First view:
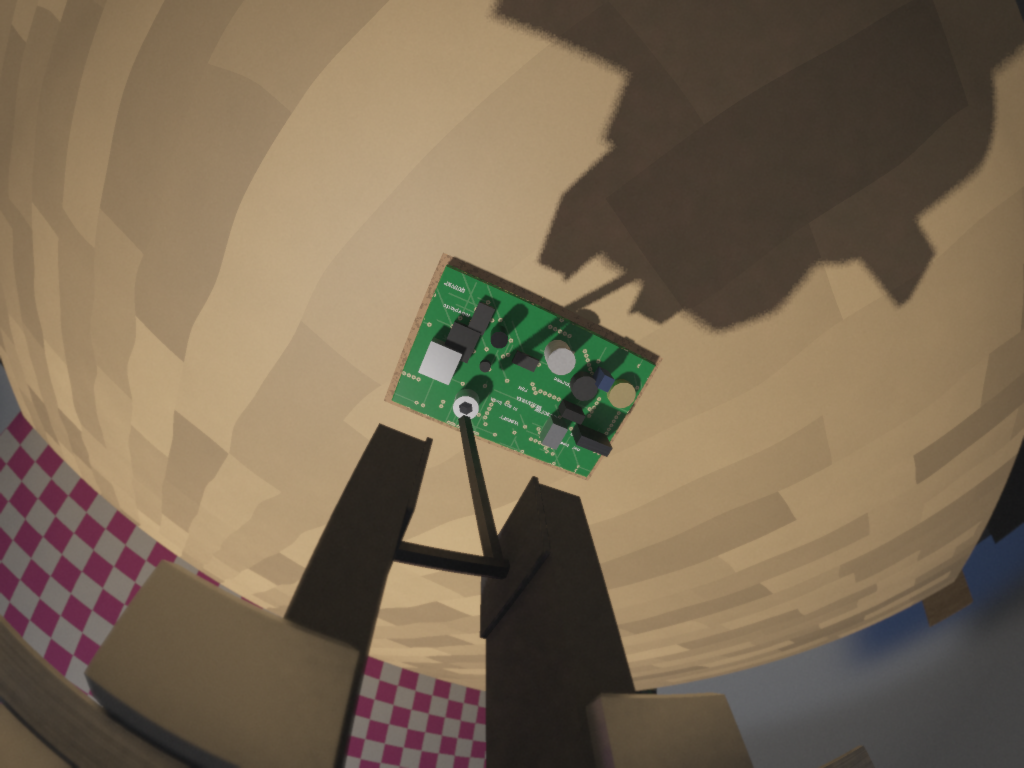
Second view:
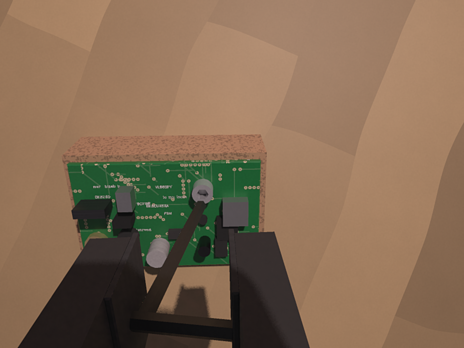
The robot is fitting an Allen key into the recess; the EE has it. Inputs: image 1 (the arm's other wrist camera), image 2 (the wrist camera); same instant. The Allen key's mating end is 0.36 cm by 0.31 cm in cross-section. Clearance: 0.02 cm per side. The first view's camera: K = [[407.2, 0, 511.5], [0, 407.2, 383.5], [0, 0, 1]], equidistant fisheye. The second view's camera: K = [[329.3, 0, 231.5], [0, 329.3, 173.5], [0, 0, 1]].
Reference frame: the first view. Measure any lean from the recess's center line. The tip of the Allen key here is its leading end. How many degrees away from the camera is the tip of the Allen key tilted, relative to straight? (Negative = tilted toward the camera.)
-3.0°

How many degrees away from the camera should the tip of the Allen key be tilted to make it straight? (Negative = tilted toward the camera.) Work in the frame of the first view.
3.0°

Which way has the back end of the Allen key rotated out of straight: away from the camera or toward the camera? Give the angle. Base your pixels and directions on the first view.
Away from the camera, 3.0°

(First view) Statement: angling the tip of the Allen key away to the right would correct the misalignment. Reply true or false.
true

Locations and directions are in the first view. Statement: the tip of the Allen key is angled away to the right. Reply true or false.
false

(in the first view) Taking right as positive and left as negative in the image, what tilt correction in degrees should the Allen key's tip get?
9.8°
